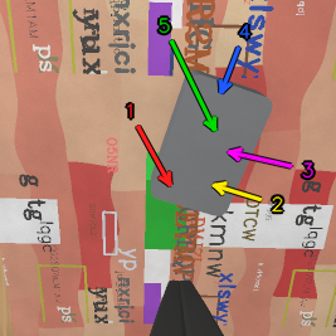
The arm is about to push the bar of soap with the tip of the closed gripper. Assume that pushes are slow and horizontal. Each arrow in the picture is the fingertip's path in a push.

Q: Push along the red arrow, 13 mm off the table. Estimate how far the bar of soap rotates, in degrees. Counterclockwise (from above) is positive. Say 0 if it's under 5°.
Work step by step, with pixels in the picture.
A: The push goes from [138, 127] to [169, 183].
In the picture, it goes mostly down.
The center of mass is at [206, 145].
The push's line passes left of the center of mass.
Pushing down, left of the center of mass, turns it counterclockwise.
Answer: 21
